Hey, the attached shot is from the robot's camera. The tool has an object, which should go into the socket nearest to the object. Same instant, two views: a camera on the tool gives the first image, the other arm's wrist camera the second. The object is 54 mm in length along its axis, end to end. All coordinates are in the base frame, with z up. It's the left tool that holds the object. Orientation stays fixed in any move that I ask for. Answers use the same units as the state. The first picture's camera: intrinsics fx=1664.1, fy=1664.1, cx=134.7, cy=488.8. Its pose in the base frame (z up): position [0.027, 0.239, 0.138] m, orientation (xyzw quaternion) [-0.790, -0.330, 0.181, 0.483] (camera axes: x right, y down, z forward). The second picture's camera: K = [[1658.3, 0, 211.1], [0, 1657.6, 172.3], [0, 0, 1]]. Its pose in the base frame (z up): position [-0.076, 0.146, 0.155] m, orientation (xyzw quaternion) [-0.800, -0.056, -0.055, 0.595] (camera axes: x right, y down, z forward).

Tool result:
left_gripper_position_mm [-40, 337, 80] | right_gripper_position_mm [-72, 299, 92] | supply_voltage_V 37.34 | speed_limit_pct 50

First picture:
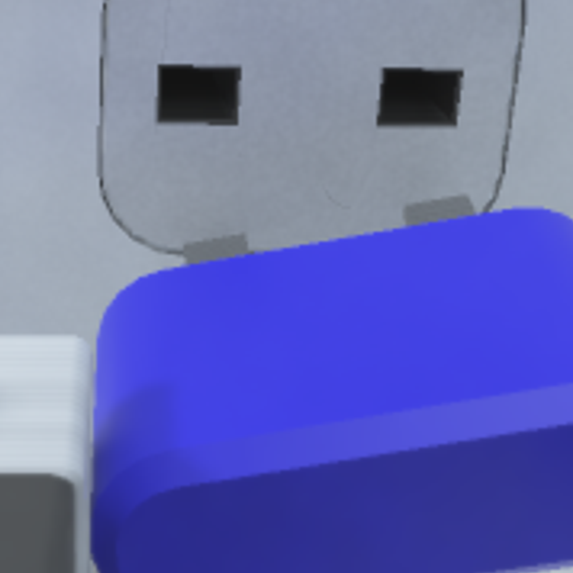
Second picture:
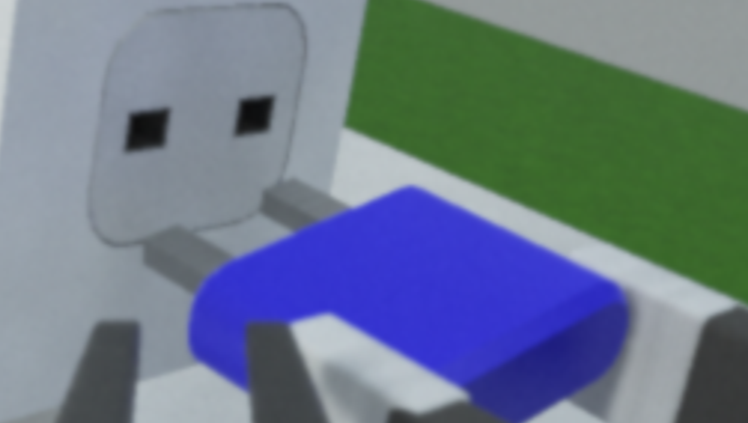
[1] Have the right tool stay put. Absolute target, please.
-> [-72, 299, 92]
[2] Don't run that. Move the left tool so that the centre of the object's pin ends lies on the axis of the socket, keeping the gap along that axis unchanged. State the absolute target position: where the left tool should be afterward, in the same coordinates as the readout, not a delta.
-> [-41, 335, 93]
